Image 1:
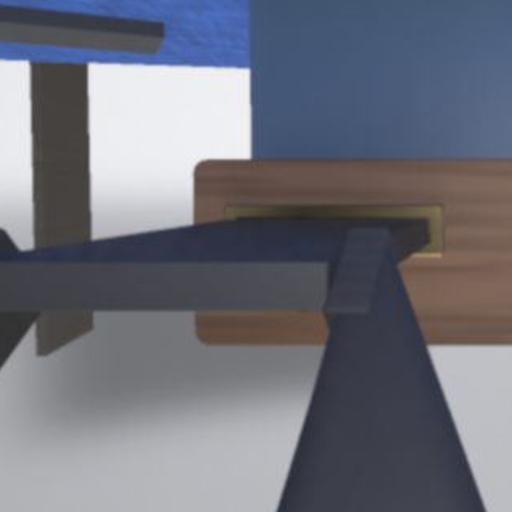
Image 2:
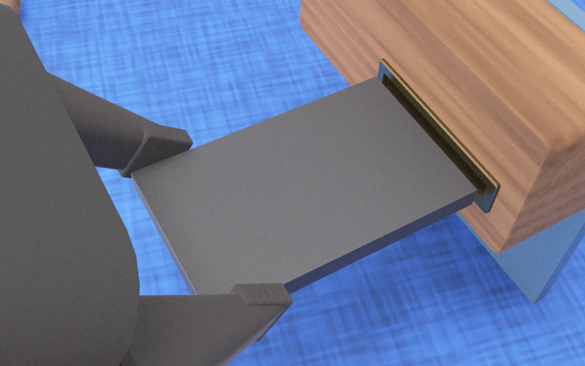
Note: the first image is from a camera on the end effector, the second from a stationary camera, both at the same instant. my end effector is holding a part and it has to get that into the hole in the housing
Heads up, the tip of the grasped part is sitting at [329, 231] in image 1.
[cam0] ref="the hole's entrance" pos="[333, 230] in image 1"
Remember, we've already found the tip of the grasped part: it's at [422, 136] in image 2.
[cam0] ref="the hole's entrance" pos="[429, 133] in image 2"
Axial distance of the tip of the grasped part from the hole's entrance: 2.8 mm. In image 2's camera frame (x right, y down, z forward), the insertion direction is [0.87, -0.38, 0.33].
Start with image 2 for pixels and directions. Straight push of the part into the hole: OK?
Yes. It's lined up and straight, so push it straight in.
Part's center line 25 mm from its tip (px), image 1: [291, 242]
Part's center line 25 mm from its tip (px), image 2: [348, 169]
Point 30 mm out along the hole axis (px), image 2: [341, 172]
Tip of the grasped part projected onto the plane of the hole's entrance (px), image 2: [430, 133]
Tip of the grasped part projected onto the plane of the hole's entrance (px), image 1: [333, 230]

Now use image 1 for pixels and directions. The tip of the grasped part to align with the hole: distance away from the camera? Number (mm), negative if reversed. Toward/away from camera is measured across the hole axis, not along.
-0.1
